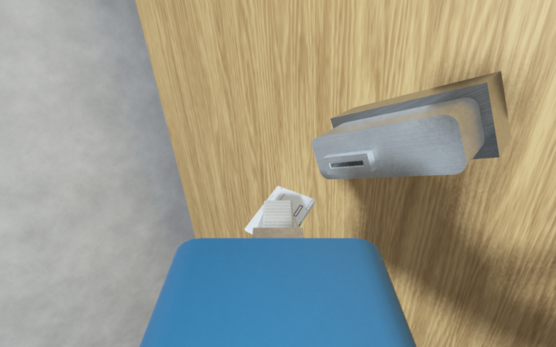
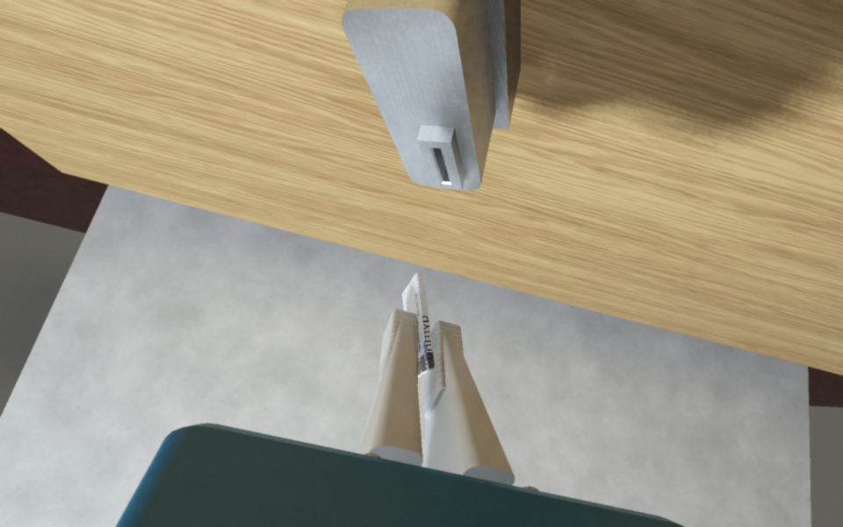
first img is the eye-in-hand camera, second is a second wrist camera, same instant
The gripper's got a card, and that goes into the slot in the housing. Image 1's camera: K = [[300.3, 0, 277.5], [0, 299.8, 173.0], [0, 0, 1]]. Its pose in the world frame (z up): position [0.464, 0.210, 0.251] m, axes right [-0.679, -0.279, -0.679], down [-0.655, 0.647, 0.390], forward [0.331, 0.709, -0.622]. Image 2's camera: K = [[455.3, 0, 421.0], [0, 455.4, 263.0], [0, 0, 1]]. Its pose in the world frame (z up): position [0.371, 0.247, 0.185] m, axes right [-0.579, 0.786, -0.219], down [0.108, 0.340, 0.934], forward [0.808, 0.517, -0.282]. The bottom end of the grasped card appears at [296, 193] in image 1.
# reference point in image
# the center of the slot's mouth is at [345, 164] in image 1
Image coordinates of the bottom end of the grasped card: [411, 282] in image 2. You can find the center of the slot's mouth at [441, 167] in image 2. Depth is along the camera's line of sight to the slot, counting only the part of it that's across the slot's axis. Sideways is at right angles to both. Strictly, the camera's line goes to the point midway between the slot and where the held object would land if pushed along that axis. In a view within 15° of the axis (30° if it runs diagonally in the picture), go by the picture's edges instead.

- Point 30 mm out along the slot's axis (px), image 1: [317, 184]
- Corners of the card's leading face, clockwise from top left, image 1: [277, 185], [315, 199], [315, 201], [278, 187]
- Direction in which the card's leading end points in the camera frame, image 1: [0.53, -0.67, 0.51]
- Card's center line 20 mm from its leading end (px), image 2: [418, 338]
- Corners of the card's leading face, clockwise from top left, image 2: [417, 270], [423, 270], [407, 293], [402, 293]
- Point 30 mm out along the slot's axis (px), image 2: [424, 240]
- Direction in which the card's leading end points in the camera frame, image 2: [-0.11, -0.93, 0.35]
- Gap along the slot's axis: 45.7 mm
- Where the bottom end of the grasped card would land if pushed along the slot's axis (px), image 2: [438, 170]
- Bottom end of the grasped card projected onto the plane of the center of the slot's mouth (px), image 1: [341, 162]

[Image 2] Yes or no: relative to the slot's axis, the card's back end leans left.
No

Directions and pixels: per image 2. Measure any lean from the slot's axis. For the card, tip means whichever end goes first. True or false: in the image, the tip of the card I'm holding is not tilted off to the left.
False

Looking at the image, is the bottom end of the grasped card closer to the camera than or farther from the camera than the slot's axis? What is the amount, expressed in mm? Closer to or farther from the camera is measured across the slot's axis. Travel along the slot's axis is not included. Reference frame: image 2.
2.9 mm farther

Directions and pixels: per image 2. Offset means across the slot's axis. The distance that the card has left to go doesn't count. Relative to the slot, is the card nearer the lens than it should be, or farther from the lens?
Farther

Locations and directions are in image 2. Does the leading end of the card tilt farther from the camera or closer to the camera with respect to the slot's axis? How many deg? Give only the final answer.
5.5 deg farther

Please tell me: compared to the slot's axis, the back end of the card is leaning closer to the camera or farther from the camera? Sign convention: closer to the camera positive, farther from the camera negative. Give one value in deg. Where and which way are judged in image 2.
5.5

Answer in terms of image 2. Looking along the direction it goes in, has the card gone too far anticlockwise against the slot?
No

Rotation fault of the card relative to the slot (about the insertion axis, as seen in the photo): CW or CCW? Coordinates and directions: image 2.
CW

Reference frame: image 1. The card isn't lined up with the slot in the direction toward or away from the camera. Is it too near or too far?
Too far
